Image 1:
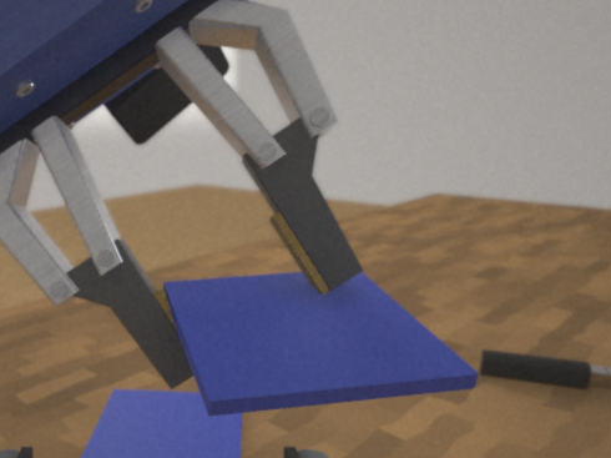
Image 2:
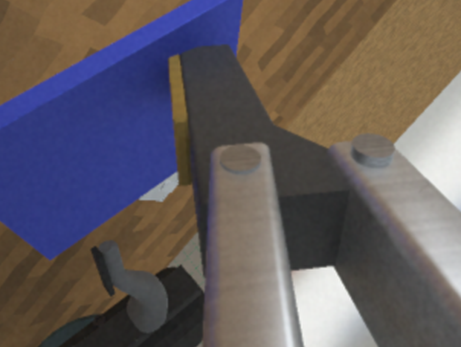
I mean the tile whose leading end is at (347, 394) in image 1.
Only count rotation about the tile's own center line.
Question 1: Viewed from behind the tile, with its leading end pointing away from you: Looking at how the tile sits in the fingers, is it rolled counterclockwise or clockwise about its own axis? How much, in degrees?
Counterclockwise, 32°
